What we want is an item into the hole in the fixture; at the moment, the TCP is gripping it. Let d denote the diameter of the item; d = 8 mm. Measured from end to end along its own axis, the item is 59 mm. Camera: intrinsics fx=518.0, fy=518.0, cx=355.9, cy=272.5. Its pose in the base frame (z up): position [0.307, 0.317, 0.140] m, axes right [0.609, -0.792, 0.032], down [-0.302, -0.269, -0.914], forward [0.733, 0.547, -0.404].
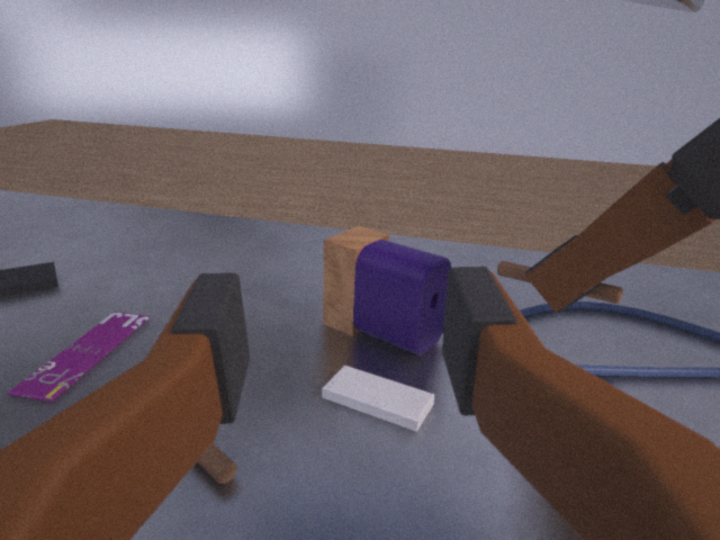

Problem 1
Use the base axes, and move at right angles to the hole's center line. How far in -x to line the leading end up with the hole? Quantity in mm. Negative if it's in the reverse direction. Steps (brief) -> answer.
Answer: Move down in the image ≈ 25.6 mm, along [-0.44, 0.00, -0.90]
Move away from the camera ≈ -36.1 mm, along [0.90, 0.00, -0.44]
x: 25.6 × -0.44 + -36.1 × 0.9 = -43.8 mm
Answer: 43.8
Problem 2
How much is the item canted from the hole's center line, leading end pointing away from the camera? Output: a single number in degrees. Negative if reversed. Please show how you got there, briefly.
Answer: If it were straight, the item would be seen about 71° from end-on
It's seen about 70° from end-on
Its rear end leans 71 - 70 = 1° toward the camera, so its leading end points away from the camera
Answer: 1
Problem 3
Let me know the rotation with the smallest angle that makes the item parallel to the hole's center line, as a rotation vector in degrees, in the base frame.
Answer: [3, 0, 0]
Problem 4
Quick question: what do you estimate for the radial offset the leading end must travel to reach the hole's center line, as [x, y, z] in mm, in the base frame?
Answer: [-43.6, 0.0, -7.4]
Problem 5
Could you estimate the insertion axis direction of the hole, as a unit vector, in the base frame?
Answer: [0.00, 1.00, 0.00]
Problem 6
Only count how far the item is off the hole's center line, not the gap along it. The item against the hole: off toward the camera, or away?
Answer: away
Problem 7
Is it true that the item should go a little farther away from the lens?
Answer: No
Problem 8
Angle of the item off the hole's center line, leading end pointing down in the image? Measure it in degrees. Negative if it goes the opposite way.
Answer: 2
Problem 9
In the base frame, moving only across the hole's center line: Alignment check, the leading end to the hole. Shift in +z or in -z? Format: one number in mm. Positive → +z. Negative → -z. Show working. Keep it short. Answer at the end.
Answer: Move down in the image ≈ 25.6 mm, along [-0.44, 0.00, -0.90]
Move away from the camera ≈ -36.1 mm, along [0.90, 0.00, -0.44]
z: 25.6 × -0.9 + -36.1 × -0.44 = -7.2 mm
Answer: -7.2
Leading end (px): [499, 267]
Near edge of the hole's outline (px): [431, 300]
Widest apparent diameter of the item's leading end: 12 px
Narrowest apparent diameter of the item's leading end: 4 px
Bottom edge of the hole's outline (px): [432, 309]
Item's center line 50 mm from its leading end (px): [600, 291]
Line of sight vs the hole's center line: 66°
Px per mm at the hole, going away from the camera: 0.9
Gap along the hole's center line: 13.0 mm
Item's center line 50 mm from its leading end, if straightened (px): [599, 295]
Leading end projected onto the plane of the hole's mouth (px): [476, 261]
